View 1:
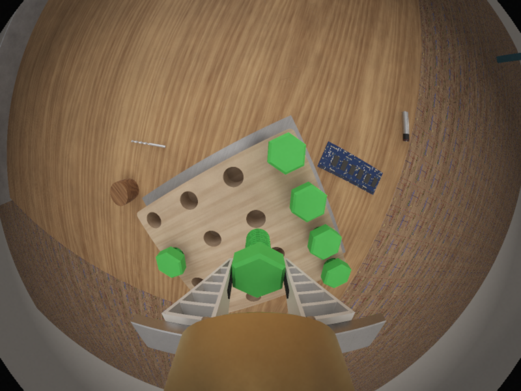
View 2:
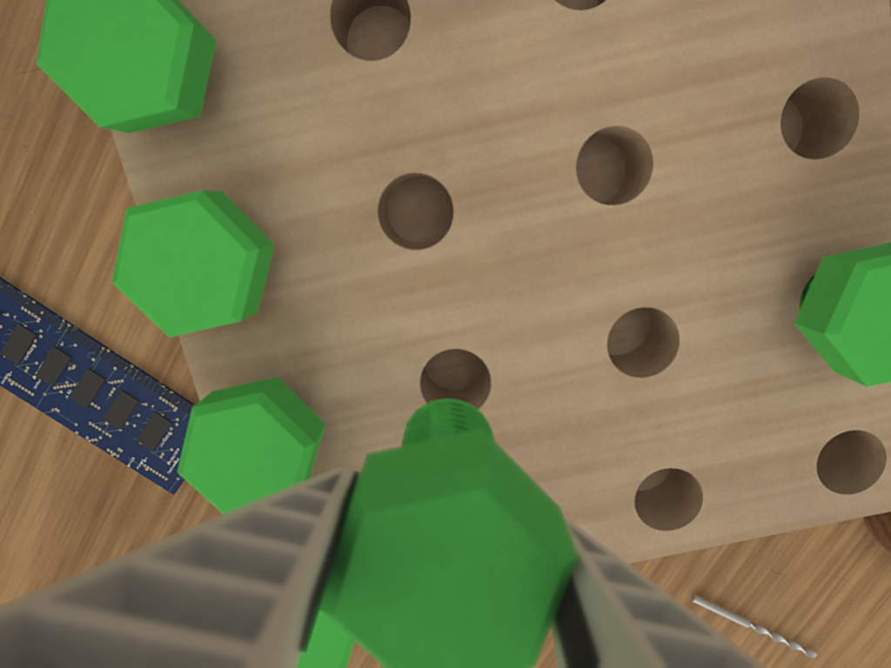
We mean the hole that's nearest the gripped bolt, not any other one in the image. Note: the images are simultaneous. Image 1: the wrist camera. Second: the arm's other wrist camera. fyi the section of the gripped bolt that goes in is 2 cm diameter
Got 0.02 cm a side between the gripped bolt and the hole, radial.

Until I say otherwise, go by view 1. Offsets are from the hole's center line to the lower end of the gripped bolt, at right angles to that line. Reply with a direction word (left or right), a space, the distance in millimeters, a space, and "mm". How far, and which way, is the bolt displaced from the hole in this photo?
right 2.0 mm

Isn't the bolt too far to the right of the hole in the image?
Yes
